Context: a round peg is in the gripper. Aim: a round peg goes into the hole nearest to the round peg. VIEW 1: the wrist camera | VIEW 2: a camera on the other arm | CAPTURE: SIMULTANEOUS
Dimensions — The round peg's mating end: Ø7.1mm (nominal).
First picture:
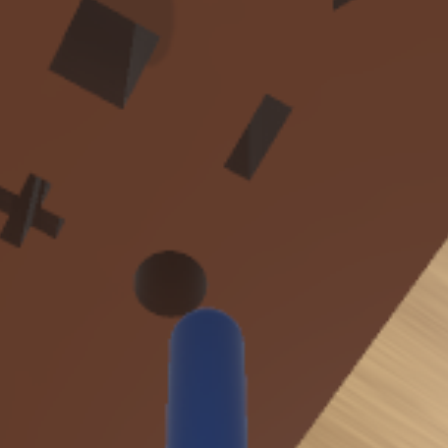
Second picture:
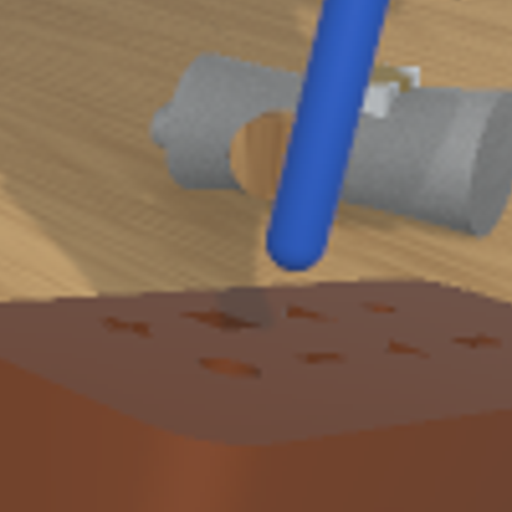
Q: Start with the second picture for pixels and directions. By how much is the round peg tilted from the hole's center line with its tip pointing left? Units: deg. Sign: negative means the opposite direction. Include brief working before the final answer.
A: Tip at (289, 270)
20 mm back along its center line: (331, 100)
If it were straight, that would be at (328, 99)
The difference has a component of 2.6 px right
At about 9.03 px/mm, that's 2.6 / 9.03 = 0.3 mm
Its tail end leans asin(0.3 / 20) = 1° that way, so its tip points left
=> 1
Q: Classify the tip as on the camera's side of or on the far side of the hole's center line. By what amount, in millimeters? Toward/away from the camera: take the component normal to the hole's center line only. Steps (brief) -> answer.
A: The second picture: tip at (289, 270), hole at (229, 367)
The first picture: tip at (206, 327), hole at (170, 284)
Let g be the gap along the axis, d the offset away from the second picture's camera, and s the offset to the right in the second picture
s ≈ 4.2 mm
In the second picture it looks 12.5 mm out along the axis: 0.97 g + 0.24 d = 12.5
In the first picture it looks 3.7 mm out along the axis: 0.48 g - 0.86 d - 0.18 s = 3.7
Solving: g = 12.4 mm, d = 1.8 mm
=> Far side, 1.8 mm
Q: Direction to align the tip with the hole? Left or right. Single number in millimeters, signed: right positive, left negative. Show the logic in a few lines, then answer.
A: Tip at (289, 270), hole at (229, 367)
Gap along the axis ≈ 12.4 mm
Pushed straight in, it lands at (265, 370)
Its miss has a component of 36.2 px right
Scale that way ≈ 8.55 px/mm
Offset = 36.2 / 8.55 = 4.2 mm
=> -4.2
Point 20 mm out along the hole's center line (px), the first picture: (162, 389)
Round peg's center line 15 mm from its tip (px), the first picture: (206, 415)
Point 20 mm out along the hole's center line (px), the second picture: (266, 202)
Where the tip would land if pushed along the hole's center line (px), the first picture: (208, 265)
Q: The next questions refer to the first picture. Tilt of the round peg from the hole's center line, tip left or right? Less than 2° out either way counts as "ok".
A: ok
